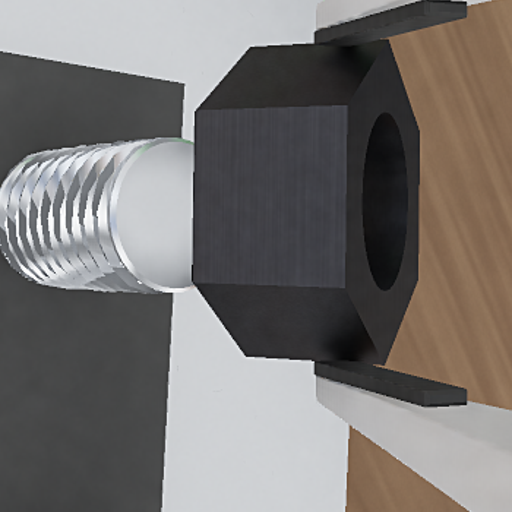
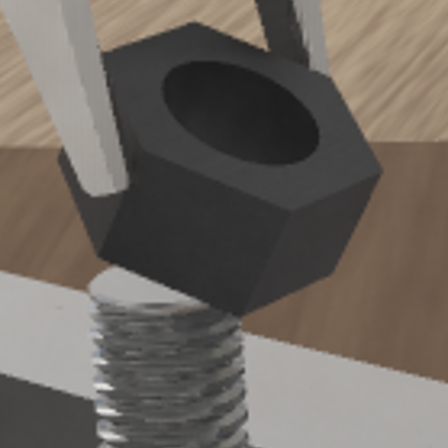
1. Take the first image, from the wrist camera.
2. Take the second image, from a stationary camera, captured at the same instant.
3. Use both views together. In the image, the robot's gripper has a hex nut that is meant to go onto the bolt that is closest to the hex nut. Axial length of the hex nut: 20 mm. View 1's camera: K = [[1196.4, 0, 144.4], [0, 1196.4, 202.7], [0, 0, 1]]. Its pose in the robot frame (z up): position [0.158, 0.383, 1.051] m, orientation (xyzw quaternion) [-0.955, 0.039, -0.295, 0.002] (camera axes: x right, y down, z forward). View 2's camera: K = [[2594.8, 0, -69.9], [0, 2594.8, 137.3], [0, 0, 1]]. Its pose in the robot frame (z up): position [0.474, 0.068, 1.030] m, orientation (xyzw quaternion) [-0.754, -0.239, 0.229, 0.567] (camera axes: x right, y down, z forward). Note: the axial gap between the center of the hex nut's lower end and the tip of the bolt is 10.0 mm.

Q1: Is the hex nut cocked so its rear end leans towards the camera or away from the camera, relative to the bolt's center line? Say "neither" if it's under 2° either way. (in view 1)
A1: Away
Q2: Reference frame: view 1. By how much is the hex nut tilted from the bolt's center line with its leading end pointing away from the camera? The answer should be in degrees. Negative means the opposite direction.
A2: -30
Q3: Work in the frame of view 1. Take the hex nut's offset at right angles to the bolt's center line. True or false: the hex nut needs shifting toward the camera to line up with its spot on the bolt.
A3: True
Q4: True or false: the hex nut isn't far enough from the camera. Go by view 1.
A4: False
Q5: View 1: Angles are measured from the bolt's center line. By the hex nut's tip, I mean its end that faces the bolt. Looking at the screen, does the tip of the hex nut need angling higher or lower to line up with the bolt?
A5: Lower
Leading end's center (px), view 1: (245, 201)
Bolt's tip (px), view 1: (177, 214)
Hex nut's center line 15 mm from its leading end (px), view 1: (347, 201)
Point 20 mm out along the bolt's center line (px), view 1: (265, 212)
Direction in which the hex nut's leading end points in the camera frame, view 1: [-0.90, 0.00, 0.44]
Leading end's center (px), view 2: (193, 218)
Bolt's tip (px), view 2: (163, 280)
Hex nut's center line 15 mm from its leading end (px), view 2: (228, 140)
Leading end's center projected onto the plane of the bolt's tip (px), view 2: (196, 281)
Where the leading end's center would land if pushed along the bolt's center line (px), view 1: (203, 203)
